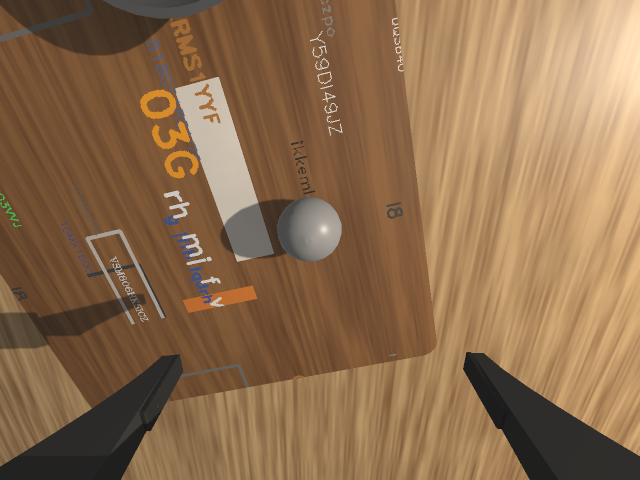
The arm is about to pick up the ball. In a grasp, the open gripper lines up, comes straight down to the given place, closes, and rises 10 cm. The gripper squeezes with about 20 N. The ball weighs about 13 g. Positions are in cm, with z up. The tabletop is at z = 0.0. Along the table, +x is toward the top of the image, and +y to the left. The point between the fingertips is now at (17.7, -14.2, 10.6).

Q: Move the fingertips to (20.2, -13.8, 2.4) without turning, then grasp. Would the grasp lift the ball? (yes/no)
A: no

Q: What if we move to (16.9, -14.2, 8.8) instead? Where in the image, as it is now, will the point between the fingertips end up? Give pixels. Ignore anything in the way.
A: (322, 342)

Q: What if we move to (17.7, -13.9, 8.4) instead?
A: (314, 315)

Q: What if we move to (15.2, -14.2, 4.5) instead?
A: (321, 311)

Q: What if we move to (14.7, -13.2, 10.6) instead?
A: (292, 434)

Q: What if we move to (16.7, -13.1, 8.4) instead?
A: (293, 338)

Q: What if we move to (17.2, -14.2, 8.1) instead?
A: (322, 322)

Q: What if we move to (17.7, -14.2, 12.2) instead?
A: (323, 408)

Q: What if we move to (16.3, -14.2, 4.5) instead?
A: (321, 293)
